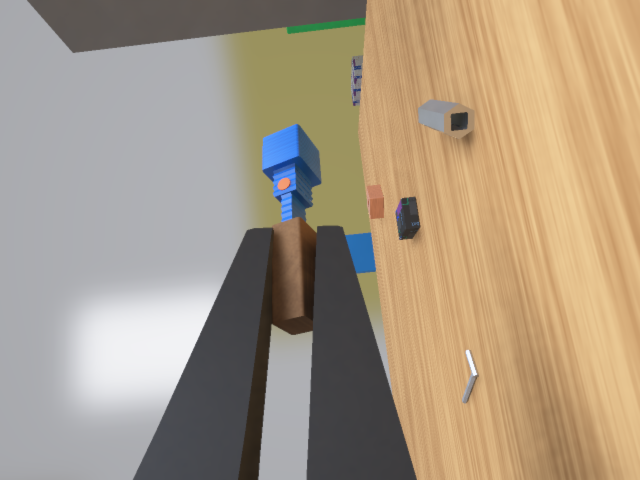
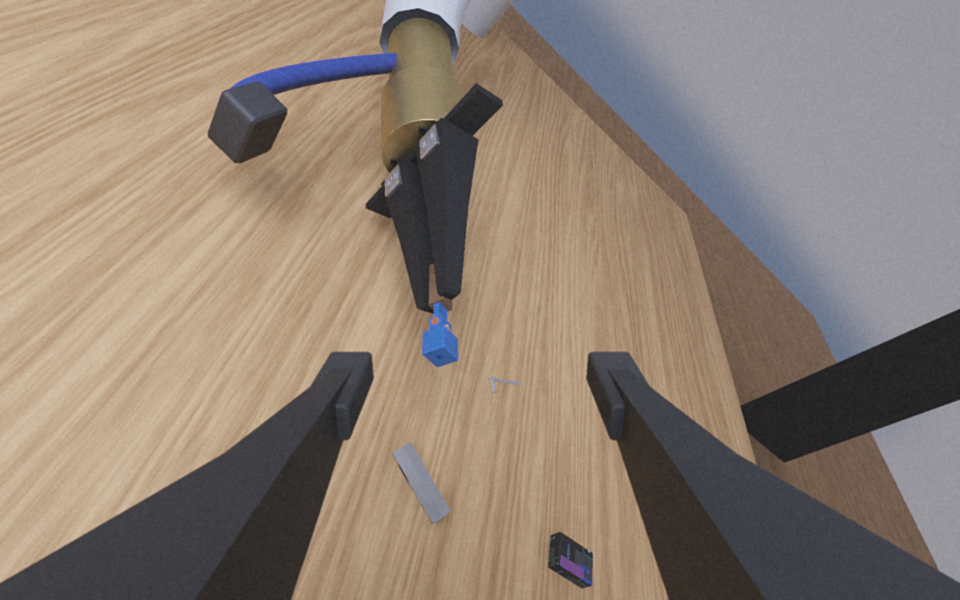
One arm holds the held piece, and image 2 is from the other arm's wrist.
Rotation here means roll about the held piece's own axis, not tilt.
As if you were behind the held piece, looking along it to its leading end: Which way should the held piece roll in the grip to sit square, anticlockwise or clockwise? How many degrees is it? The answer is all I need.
clockwise, 21.9°
